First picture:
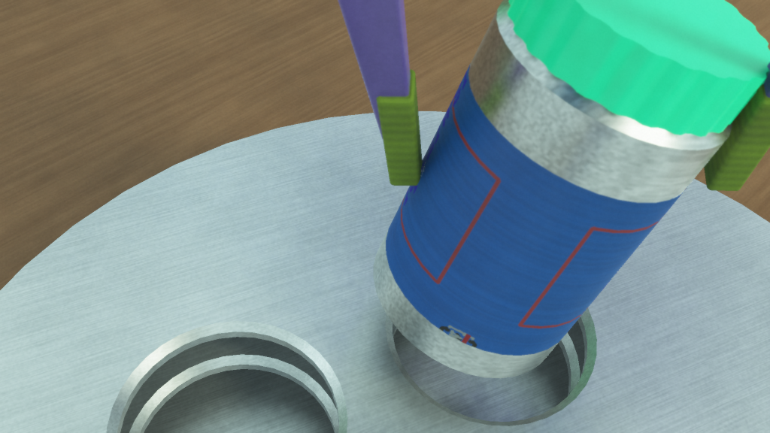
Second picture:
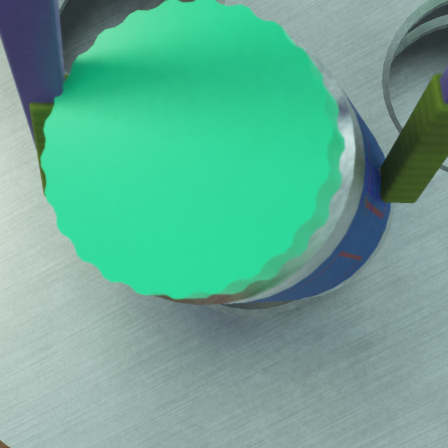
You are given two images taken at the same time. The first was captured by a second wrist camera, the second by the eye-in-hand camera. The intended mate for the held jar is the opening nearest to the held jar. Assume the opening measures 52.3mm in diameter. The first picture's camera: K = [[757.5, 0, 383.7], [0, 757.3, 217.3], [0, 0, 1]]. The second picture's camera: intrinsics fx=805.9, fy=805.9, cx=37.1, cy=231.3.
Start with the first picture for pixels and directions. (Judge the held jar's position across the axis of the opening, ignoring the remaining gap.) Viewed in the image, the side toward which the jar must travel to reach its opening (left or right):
Right

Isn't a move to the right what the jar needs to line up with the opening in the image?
Yes

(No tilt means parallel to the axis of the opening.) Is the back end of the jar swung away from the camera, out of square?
Yes

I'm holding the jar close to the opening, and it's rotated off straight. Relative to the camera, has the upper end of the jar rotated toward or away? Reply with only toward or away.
away

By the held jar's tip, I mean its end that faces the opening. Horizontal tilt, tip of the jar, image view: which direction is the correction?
Right

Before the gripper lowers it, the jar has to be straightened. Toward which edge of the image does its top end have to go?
Left
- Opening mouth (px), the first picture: (490, 326)
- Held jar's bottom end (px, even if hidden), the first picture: (463, 298)
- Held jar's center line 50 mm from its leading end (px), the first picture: (557, 152)
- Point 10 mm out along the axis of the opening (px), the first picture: (497, 305)
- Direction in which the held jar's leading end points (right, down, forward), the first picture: [-0.33, 0.69, 0.64]
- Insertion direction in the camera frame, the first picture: [-0.06, 0.64, 0.76]
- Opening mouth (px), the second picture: (249, 211)
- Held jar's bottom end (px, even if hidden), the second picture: (287, 200)
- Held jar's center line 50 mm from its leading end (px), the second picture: (235, 176)
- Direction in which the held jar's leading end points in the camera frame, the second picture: [0.48, 0.06, 0.88]
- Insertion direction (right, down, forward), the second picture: [0.22, 0.21, 0.95]
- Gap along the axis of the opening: 11.3 mm
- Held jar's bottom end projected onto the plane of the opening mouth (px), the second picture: (284, 211)
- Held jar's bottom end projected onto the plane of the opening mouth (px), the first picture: (457, 322)

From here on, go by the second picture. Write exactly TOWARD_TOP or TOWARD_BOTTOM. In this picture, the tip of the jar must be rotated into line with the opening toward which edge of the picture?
TOWARD_BOTTOM

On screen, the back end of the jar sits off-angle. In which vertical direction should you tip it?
Up
